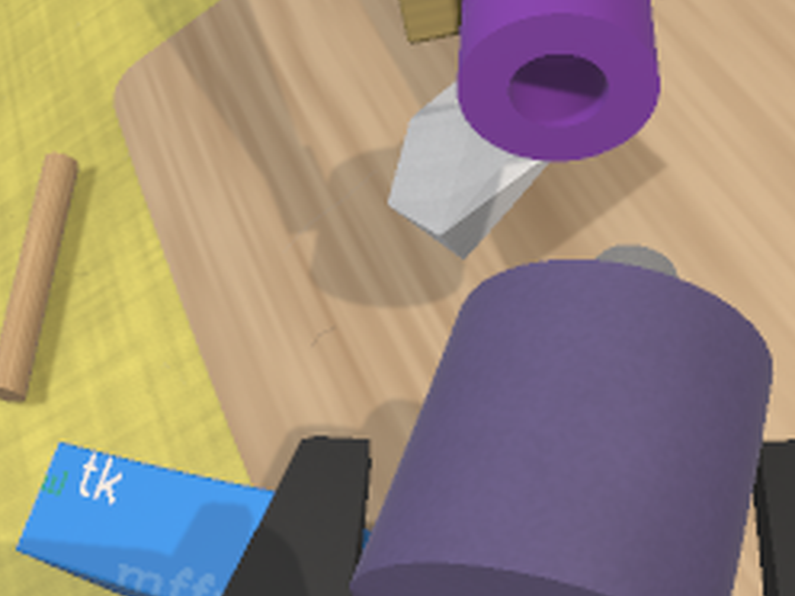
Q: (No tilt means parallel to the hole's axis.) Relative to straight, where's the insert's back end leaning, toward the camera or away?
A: It's leaning away from the camera.

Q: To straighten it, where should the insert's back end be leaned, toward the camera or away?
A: It should be leaned toward the camera.

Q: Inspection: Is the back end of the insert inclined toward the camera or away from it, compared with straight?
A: The back end is inclined 2° away from the camera.

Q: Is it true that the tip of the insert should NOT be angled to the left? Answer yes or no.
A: no

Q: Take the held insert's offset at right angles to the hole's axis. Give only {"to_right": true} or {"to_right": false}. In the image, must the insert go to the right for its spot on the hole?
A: {"to_right": false}

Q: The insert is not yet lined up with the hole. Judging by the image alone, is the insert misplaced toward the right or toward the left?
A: Toward the right

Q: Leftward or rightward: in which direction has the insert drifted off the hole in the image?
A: Rightward
